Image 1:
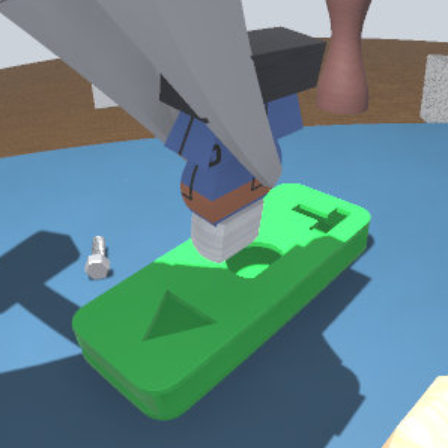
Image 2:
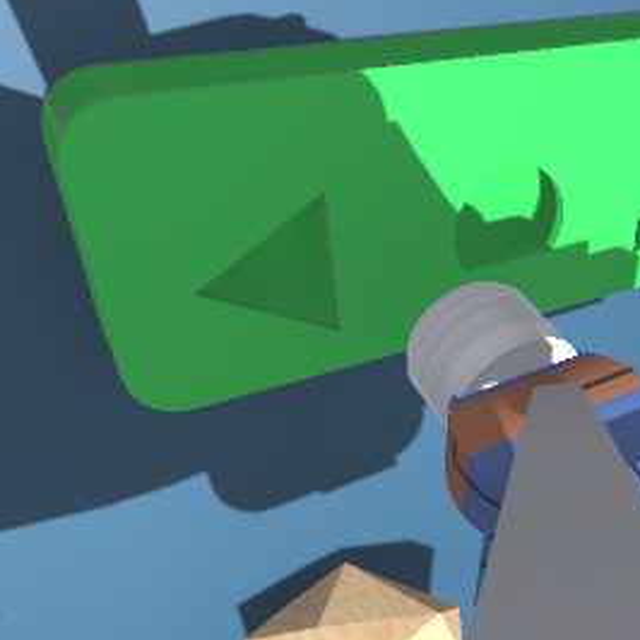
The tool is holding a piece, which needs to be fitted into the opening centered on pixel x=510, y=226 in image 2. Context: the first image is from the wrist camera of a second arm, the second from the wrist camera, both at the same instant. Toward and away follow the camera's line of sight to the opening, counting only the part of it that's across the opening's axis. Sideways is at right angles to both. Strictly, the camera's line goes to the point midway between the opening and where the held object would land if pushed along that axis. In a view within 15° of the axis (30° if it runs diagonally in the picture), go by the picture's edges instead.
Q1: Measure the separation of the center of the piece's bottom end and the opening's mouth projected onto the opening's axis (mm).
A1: 27 mm
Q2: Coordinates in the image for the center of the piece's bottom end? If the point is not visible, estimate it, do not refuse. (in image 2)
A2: (463, 334)
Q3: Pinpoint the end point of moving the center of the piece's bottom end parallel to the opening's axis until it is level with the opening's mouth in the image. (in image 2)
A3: (407, 276)
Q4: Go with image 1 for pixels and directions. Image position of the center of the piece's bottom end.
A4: (224, 243)
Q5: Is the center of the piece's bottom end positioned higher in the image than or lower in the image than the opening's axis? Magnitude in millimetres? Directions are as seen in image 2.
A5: Lower, 24 mm
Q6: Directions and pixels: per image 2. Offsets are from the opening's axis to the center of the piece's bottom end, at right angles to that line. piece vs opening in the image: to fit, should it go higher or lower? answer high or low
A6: high
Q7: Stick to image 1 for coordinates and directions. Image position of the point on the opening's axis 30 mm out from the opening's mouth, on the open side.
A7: (254, 205)
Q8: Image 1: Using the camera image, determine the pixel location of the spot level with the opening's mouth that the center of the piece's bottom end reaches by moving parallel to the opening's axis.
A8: (228, 292)
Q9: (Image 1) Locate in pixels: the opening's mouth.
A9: (255, 259)
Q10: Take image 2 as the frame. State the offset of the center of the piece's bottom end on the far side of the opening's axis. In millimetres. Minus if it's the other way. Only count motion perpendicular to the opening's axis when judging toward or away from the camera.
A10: -13
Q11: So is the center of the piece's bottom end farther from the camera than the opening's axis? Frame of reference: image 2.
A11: No
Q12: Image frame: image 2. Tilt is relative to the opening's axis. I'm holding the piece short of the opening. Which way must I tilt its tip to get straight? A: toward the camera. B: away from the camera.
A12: B
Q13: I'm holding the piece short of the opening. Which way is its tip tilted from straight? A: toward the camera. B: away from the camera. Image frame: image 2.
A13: A
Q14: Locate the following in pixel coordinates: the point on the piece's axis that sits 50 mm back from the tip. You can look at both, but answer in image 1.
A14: (238, 134)
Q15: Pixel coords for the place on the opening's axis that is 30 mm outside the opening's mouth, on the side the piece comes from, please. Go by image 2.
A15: (583, 283)
